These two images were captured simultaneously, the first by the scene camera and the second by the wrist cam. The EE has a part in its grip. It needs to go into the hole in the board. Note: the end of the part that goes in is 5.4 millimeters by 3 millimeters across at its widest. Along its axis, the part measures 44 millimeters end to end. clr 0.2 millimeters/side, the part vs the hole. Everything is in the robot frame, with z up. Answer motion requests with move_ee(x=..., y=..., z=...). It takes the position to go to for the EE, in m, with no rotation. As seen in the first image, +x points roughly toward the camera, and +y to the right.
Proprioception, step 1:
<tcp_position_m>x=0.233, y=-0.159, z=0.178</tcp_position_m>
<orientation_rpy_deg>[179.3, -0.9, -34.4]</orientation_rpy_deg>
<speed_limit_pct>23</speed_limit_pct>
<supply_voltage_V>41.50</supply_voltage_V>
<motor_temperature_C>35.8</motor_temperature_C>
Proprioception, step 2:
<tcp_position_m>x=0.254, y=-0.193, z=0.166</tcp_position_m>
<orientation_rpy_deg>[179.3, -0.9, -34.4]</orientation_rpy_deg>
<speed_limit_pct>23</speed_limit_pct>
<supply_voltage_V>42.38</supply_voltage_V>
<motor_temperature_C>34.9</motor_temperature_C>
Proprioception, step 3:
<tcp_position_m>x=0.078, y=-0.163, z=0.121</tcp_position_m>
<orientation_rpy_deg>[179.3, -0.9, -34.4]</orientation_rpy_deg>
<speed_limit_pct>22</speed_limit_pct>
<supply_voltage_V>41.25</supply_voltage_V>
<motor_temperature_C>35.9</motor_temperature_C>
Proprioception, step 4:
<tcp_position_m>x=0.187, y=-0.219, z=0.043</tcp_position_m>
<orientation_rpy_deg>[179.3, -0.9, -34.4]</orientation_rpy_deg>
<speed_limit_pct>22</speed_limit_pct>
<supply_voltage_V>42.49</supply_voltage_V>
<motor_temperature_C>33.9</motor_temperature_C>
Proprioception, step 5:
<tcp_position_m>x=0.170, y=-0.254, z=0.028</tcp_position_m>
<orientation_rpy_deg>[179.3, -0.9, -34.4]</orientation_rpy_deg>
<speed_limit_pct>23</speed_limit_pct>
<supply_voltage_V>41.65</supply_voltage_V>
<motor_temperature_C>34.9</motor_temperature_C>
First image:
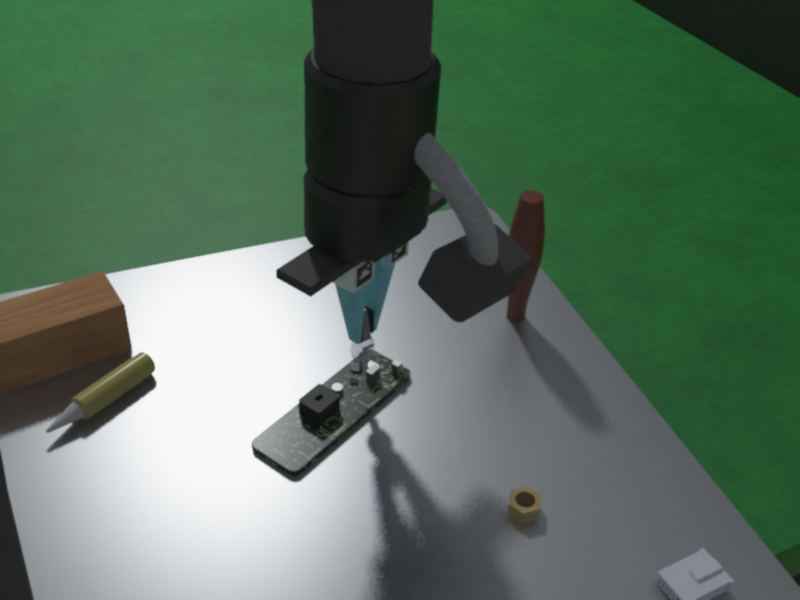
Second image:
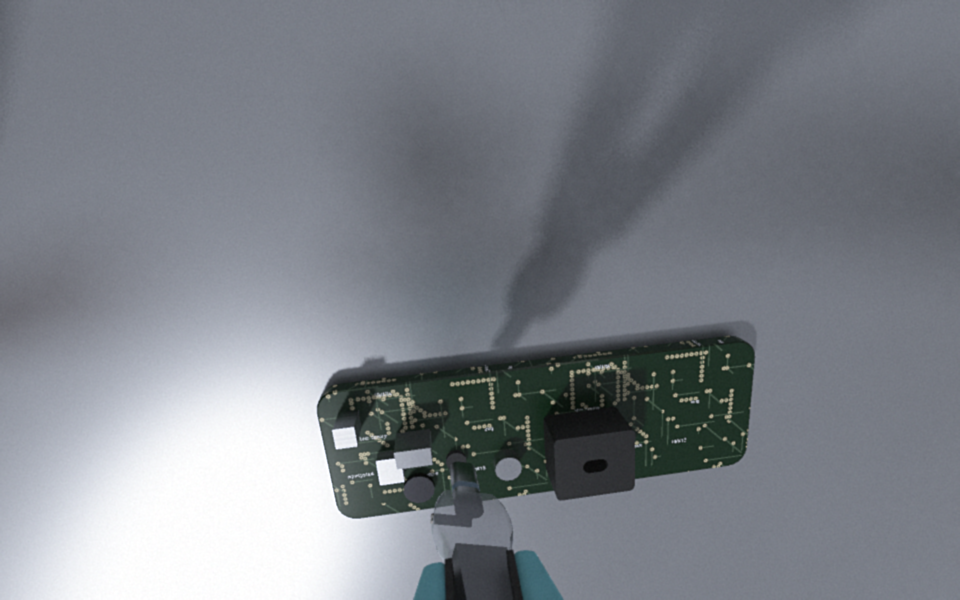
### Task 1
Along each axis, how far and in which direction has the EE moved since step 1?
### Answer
x=-0.063, y=-0.095, z=-0.150
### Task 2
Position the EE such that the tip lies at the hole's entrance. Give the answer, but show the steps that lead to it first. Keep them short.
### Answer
Now at x=0.170, y=-0.254, z=0.028
Move by x=0.020, y=-0.023, z=-0.005
x: 0.170 + 0.020 = 0.190
y: -0.254 - 0.023 = -0.277
z: 0.028 - 0.005 = 0.023
So: move_ee(x=0.190, y=-0.277, z=0.023)
